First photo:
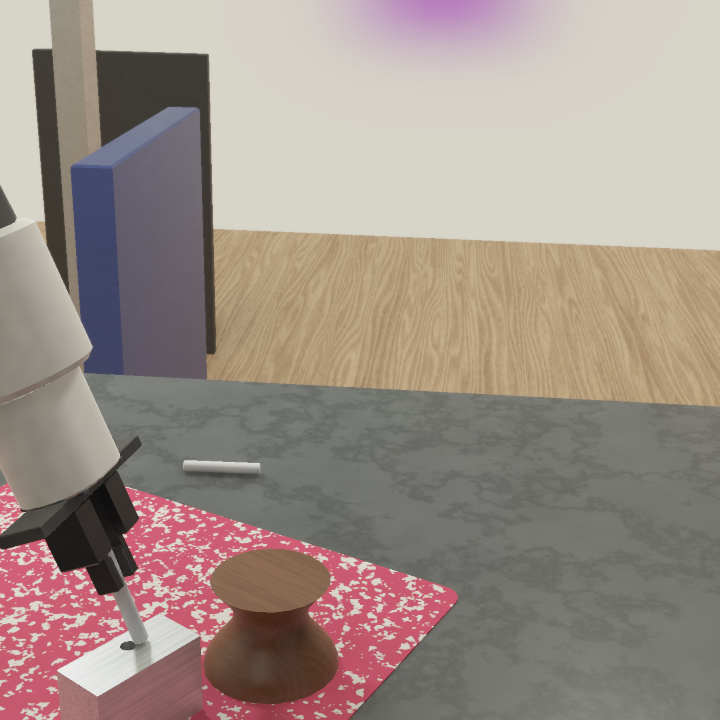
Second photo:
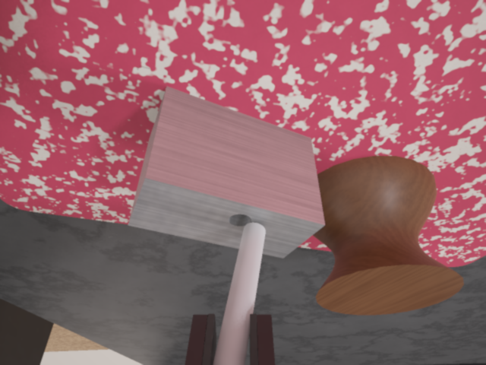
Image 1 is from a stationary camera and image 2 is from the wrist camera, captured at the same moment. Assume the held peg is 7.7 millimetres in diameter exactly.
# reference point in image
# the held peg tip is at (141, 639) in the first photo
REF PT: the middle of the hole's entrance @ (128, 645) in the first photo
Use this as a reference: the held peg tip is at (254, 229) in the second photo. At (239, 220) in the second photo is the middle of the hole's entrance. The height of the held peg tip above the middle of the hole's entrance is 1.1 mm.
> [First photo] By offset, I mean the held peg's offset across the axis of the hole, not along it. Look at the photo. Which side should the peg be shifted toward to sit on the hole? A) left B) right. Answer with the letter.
A
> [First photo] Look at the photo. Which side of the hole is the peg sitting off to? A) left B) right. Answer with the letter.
B
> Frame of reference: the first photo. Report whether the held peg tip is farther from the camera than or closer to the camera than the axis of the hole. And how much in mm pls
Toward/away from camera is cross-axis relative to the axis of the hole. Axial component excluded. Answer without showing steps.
Farther, 2.7 mm
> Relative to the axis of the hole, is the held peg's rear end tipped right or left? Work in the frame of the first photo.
Left
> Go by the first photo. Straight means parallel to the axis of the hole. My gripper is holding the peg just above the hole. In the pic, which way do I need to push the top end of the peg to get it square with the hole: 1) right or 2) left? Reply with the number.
1
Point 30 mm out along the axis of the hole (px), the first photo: (125, 591)
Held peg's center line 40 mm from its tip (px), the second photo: (233, 339)
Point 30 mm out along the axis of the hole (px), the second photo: (238, 309)
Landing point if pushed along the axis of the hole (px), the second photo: (254, 226)
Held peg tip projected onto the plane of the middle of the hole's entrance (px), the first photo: (141, 641)
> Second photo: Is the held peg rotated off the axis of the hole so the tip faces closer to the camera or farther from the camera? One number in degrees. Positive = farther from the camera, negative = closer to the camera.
14
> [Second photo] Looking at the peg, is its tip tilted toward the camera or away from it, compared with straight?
away
